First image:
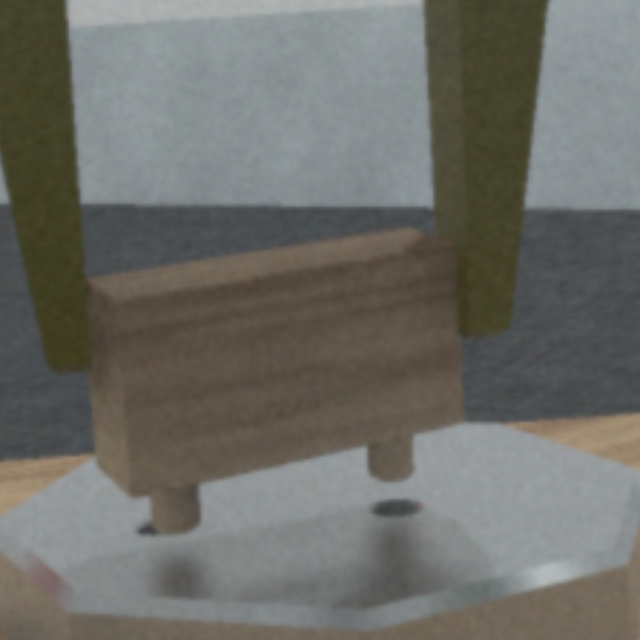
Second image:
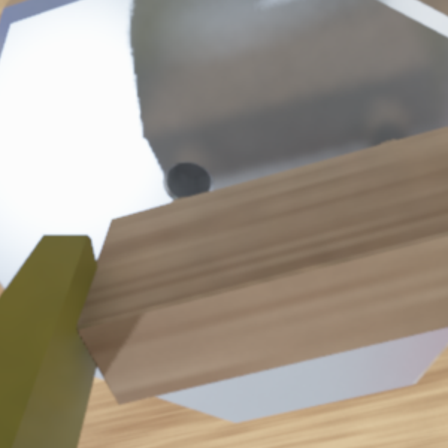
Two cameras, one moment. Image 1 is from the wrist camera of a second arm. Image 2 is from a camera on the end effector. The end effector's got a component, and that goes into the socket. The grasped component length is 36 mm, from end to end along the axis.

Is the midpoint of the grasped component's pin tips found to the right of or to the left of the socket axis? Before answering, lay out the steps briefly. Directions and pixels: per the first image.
Leading end at (287,499), socket at (279,517)
Gap along the axis ≈ 3.4 mm
Pushed straight in, it lands at (288,522)
Its miss has a component of 8.9 px to the right
Scale that way ≈ 6.79 px/mm
Offset = 8.9 / 6.79 = 1.3 mm
Final answer: Right
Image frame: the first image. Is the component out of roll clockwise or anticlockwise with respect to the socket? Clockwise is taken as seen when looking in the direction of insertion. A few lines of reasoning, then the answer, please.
Across its leading end, its midline runs from (154,531) to (410,470)
Matched to the socket, that would run from (145,512) to (427,487)
So it's rolled about 21° anticlockwise
Final answer: Anticlockwise
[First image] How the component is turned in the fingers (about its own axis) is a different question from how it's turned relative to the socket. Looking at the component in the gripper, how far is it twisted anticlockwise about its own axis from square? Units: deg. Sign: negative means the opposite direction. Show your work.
Across its leading end, its midline runs from (154,531) to (410,470)
Square in the fingers, that would run from (145,516) to (425,483)
So it's rolled about 16° anticlockwise
Final answer: +16
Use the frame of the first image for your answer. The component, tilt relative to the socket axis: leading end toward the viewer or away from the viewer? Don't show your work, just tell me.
Away
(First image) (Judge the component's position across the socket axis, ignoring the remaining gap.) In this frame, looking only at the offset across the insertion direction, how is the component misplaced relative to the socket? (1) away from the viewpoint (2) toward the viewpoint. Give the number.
2
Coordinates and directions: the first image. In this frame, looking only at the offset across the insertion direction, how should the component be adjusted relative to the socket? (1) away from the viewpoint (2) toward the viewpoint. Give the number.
1
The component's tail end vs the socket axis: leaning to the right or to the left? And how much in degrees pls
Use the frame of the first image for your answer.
0 deg
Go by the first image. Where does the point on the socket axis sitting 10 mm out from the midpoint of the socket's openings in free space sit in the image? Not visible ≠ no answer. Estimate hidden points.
(276,451)
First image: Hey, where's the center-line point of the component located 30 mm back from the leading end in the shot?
(276,301)
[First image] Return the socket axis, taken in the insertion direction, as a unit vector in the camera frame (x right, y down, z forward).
[0.05, 0.99, 0.11]
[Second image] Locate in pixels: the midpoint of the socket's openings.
(292,190)
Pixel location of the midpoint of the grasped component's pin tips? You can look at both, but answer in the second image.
(286,186)
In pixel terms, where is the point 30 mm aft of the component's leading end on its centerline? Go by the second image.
(289,293)
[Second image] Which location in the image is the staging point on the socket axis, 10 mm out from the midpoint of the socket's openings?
(292,225)
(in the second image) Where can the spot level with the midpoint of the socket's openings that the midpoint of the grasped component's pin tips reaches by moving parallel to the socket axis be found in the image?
(287,175)
